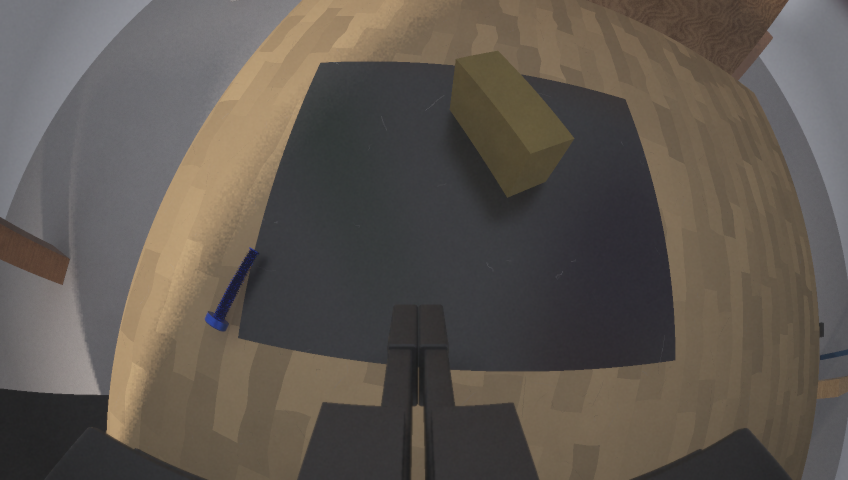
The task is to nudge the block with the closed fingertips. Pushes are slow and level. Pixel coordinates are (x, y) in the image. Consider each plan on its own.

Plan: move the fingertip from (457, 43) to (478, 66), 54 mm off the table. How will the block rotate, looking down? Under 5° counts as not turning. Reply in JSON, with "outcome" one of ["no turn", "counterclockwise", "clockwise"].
{"outcome": "no turn"}

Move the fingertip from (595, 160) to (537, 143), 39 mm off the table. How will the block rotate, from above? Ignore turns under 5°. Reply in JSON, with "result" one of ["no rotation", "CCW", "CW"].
{"result": "CW"}

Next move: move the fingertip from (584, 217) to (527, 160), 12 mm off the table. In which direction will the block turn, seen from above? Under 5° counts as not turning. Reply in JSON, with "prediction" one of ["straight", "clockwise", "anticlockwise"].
{"prediction": "straight"}
